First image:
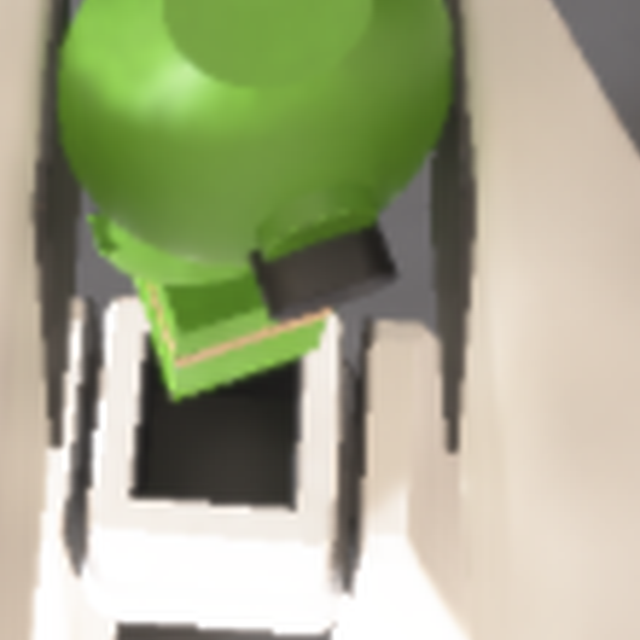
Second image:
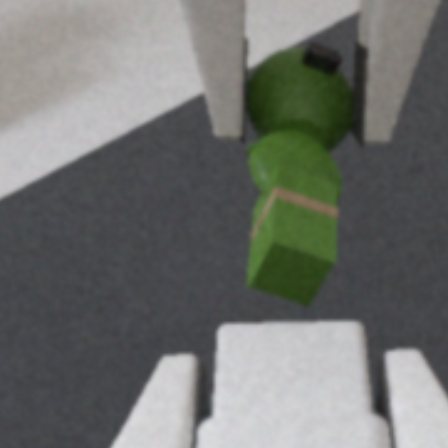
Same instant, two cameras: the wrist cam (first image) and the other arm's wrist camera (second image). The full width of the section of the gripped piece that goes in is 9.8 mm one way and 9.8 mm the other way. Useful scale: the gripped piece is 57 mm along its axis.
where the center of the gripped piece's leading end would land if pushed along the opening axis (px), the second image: (293, 385)
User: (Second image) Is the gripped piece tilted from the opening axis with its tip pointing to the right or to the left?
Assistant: left
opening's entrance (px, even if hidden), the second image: (291, 373)
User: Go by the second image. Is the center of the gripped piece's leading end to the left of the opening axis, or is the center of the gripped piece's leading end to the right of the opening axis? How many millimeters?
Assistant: 0.2 mm right
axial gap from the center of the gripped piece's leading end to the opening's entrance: 22.0 mm
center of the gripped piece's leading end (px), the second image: (291, 275)
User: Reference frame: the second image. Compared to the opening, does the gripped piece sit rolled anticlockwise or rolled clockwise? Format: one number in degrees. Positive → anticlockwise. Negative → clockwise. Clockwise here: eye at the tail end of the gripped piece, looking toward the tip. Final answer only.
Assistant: 23
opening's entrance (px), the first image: (219, 419)
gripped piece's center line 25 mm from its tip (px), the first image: (237, 196)
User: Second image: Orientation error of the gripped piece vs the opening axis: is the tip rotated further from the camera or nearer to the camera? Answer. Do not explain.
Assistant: further
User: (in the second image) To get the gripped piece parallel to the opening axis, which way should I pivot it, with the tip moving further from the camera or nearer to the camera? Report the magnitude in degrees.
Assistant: 3° nearer
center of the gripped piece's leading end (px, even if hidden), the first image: (220, 303)
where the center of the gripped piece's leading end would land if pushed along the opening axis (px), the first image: (223, 389)
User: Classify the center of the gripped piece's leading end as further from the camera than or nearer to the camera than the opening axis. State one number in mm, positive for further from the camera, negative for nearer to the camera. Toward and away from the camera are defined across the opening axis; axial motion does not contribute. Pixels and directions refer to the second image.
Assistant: 2.2
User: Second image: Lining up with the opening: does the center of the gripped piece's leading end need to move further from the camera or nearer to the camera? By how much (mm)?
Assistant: 2.2 mm nearer
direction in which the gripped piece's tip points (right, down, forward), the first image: [-0.04, 0.45, 0.89]
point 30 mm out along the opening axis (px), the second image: (288, 229)
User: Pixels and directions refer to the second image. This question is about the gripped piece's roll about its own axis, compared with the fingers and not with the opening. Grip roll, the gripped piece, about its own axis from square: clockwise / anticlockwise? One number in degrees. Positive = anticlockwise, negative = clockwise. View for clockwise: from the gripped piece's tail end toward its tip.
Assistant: 20
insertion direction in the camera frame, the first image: [0.01, 0.49, 0.87]
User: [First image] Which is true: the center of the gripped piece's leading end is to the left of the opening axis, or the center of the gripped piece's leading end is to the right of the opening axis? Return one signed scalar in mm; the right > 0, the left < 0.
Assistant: 0.3
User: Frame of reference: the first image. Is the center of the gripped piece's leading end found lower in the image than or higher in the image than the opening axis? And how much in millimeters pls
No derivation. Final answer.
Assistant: 2.1 mm higher
